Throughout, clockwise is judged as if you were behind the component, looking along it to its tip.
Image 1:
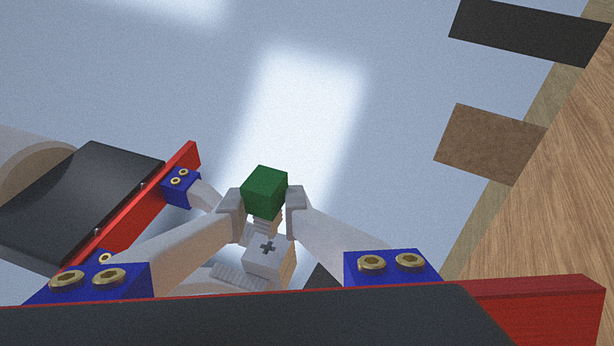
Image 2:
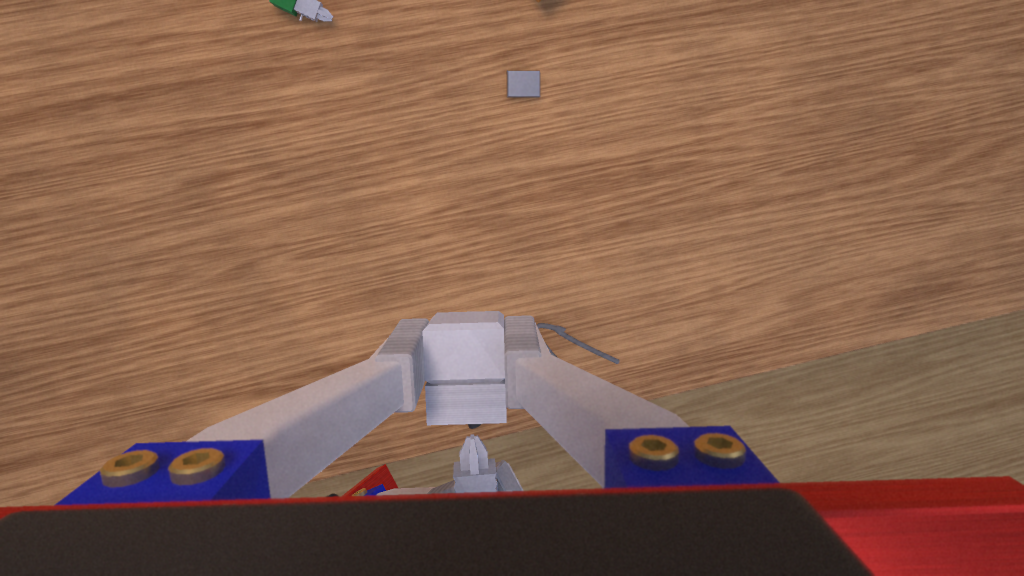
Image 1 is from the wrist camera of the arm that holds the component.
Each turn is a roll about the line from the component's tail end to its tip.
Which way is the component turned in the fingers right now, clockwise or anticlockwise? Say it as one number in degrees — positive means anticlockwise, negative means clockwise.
-26.3

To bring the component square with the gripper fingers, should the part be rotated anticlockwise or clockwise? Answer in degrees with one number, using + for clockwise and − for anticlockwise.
-26.3
